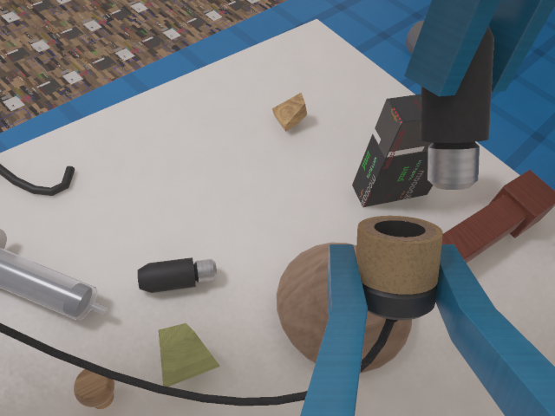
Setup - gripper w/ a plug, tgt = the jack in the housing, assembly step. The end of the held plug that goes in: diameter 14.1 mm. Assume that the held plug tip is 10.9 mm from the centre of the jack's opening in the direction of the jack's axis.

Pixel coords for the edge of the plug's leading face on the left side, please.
(434, 186)
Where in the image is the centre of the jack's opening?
(399, 228)
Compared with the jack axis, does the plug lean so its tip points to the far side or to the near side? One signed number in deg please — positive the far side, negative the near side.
-3
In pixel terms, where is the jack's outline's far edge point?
(401, 220)
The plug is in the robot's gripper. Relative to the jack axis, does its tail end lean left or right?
left
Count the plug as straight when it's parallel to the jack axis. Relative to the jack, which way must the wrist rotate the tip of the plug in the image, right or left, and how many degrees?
Left, 4 degrees
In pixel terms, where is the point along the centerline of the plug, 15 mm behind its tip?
(453, 135)
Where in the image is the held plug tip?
(452, 186)
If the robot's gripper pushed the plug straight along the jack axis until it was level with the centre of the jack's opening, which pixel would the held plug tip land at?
(448, 221)
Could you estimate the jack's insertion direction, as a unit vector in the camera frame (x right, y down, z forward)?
[0.00, 0.95, 0.30]
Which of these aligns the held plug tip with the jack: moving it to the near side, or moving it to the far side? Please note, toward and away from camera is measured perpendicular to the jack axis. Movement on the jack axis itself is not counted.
near side
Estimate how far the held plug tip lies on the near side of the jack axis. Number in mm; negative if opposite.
-11.2
